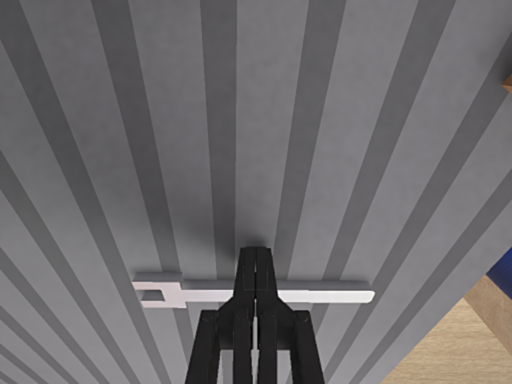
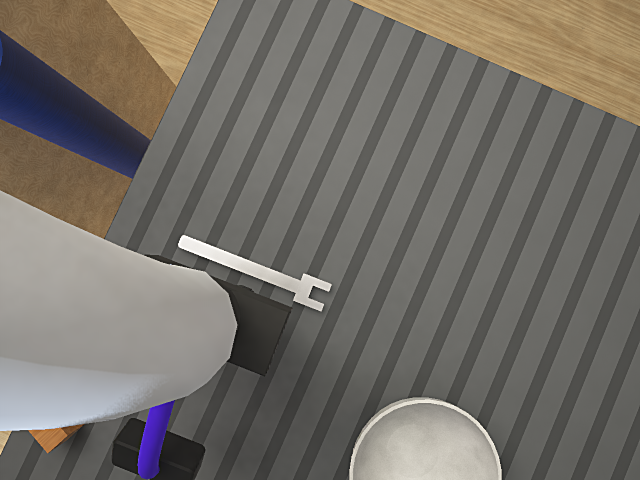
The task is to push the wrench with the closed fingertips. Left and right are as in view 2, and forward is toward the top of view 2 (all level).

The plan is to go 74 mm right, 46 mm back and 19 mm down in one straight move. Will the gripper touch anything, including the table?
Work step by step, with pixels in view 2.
Path of the gripper's tip: (241, 298) to (312, 339)
Height above the table: 4 mm to -15 mm
After 21 mm, a finger hits the table at (249, 317).
Answer: Yes
